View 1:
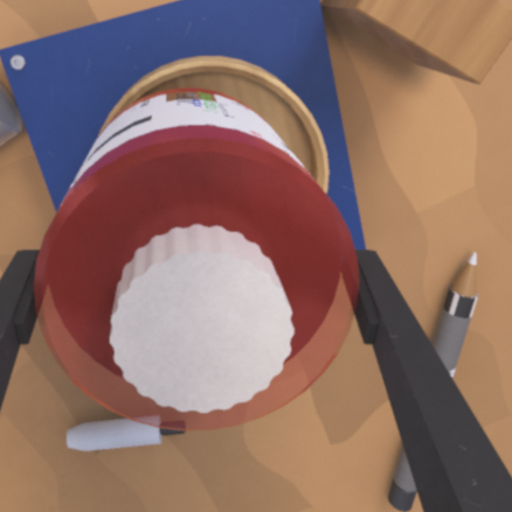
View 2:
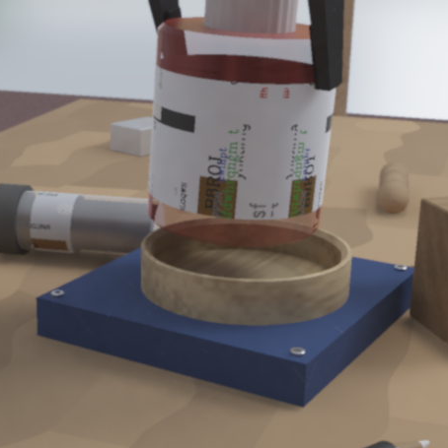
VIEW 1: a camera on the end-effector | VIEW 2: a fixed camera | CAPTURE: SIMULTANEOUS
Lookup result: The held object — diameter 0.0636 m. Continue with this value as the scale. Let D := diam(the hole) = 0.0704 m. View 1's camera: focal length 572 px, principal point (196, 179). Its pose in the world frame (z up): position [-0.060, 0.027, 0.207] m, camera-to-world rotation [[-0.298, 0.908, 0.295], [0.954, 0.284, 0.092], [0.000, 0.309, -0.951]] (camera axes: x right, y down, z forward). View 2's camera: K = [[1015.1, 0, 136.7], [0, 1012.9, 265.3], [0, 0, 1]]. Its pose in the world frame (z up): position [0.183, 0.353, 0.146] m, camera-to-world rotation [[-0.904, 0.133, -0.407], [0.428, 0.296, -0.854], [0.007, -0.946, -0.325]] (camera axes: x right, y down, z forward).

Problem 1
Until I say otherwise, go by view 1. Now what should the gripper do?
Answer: Tilt the held object's rear end 3° left, pivoting on its leading end. Shift the held object 7.0 mm right. Then push it straight in.

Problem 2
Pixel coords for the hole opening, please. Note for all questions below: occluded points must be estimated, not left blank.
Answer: (209, 181)

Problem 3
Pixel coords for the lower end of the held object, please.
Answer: (187, 189)

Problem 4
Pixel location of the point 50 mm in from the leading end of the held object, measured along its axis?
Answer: (194, 256)

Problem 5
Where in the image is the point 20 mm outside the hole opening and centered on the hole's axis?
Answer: (211, 203)

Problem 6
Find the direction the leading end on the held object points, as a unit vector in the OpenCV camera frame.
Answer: [-0.04, -0.29, 0.96]

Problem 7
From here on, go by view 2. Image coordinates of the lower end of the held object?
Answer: (232, 221)

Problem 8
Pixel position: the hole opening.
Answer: (245, 245)

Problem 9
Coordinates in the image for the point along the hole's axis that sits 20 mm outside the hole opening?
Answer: (247, 193)

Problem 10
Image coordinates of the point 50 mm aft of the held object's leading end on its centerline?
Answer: (244, 86)

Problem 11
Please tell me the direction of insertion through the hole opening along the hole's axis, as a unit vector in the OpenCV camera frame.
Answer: [-0.01, 0.95, 0.33]

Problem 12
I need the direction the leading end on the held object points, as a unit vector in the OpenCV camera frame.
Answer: [-0.05, 0.94, 0.34]

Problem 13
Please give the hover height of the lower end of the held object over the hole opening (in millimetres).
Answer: 7.8 mm

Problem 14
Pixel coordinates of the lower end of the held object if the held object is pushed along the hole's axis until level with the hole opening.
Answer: (231, 241)

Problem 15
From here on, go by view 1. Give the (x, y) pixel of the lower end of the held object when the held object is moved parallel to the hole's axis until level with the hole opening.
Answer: (188, 181)

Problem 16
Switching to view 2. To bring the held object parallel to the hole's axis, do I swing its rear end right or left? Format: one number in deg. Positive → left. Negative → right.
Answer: 3

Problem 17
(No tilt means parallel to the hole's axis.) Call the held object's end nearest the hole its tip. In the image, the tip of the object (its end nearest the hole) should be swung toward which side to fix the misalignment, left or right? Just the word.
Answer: right
